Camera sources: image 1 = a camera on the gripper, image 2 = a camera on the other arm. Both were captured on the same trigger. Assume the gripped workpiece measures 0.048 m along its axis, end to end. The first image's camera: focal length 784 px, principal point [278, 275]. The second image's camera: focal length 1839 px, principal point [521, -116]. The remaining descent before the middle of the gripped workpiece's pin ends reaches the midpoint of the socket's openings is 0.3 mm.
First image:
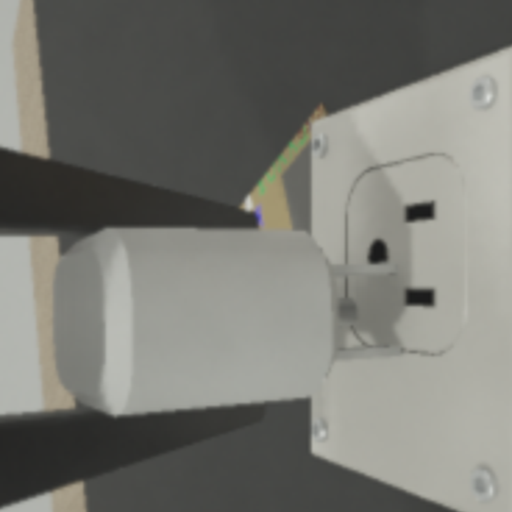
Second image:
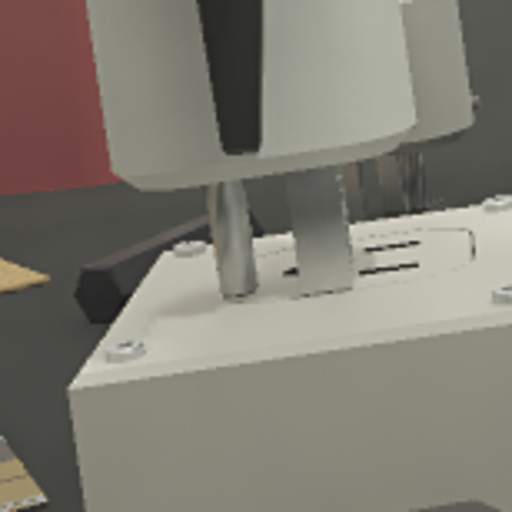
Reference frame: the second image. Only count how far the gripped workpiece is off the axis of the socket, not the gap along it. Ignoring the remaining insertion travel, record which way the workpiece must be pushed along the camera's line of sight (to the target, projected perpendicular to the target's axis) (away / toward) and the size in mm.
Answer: Away, 8 mm

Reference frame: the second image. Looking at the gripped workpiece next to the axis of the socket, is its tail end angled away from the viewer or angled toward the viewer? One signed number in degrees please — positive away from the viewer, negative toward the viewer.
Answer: -1

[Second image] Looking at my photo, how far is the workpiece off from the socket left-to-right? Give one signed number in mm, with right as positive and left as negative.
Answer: -8 mm

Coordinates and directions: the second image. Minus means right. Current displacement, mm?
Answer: 8 mm
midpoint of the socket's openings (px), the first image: [399, 255]
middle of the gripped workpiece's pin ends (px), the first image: [371, 310]
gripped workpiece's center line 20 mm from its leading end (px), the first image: [260, 315]
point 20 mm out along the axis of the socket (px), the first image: [284, 253]
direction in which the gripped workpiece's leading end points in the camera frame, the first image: [0.89, -0.01, 0.45]
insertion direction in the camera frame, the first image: [0.89, 0.01, 0.45]
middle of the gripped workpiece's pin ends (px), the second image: [287, 285]
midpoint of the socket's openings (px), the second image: [351, 263]
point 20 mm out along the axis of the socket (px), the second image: [329, 110]
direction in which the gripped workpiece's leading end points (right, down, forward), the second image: [0.14, 0.99, 0.05]
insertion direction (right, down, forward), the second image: [0.14, 0.99, 0.03]
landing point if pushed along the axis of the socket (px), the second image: [288, 288]
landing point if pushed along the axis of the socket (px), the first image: [372, 310]
